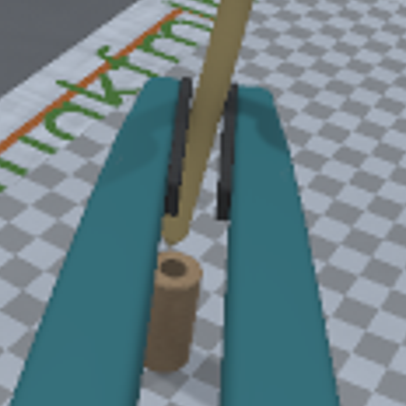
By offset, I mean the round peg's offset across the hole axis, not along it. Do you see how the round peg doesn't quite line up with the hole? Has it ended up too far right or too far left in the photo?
It's ended up too far left.
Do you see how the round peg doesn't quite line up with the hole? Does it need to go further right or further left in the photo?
It needs to go further right.
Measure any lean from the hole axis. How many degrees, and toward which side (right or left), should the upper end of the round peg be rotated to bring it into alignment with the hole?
6° to the left
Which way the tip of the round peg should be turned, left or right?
It should be turned to the right.
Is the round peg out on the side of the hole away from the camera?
No
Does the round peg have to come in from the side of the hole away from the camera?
No
